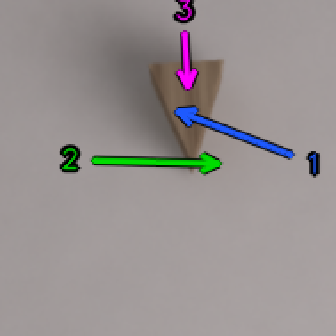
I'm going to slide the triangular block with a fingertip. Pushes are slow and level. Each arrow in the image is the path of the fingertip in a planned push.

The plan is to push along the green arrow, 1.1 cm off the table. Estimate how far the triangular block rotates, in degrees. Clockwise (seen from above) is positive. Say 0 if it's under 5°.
-36

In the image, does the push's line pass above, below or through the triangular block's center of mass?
Below it

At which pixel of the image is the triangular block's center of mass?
(188, 103)

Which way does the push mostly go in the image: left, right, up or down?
right
